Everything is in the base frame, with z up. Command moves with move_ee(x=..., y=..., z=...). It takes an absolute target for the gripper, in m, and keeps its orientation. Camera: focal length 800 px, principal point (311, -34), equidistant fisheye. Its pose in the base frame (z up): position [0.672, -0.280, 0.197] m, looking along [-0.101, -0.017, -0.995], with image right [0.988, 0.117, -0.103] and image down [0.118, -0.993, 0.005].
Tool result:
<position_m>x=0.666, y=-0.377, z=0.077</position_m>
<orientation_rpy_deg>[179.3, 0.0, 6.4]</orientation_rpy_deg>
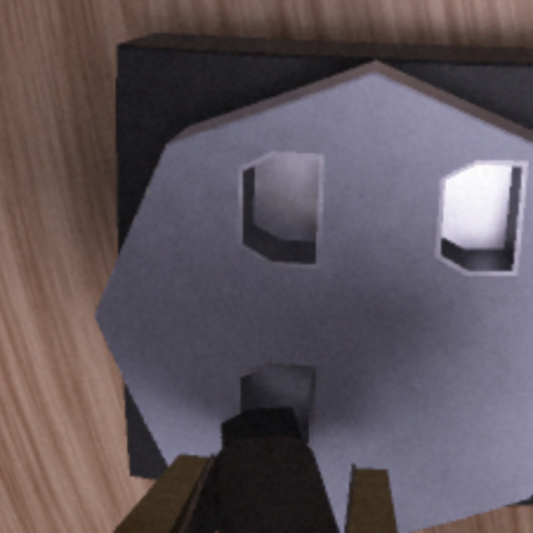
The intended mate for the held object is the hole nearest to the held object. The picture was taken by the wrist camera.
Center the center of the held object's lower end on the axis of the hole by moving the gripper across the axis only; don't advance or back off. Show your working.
Now at x=0.666, y=-0.377, z=0.077
Move by x=0.002, y=0.003, z=0.000
x: 0.666 + 0.002 = 0.668
y: -0.377 + 0.003 = -0.374
z: 0.077 + 0.000 = 0.077
Answer: move_ee(x=0.668, y=-0.374, z=0.077)

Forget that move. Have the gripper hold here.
move_ee(x=0.666, y=-0.377, z=0.077)
